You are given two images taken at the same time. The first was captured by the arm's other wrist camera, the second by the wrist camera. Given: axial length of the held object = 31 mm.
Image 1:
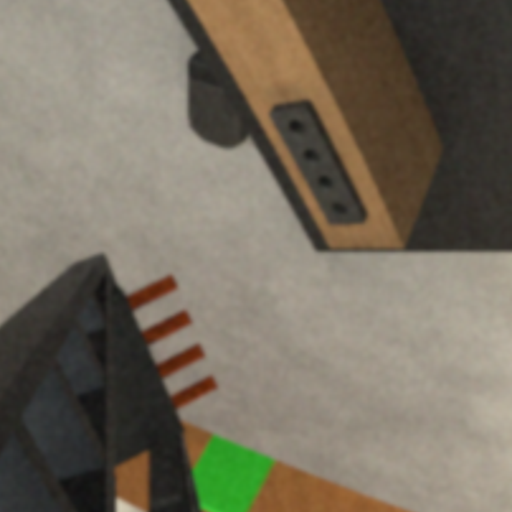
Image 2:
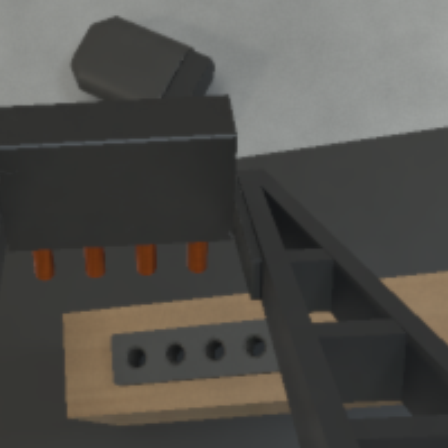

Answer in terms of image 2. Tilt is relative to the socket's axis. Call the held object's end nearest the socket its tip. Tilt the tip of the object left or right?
Right
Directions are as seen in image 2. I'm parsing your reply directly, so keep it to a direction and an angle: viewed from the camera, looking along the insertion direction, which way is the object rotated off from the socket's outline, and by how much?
counterclockwise 4°
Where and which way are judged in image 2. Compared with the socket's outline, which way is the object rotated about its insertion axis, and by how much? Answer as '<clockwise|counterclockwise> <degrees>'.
counterclockwise 4
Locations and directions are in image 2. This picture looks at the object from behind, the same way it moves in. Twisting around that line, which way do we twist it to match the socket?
Clockwise.
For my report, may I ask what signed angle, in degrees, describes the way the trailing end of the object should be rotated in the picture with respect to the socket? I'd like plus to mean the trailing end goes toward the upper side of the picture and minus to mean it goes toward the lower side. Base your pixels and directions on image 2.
-30°
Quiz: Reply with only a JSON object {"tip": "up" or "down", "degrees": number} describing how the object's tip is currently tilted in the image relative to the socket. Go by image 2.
{"tip": "down", "degrees": 30}
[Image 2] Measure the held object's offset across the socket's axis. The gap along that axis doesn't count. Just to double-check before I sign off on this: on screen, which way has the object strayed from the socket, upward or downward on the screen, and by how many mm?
Upward, 7.8 mm
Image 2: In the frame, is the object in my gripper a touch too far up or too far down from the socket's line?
up
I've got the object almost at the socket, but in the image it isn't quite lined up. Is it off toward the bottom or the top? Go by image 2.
top
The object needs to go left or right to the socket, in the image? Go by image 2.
Right
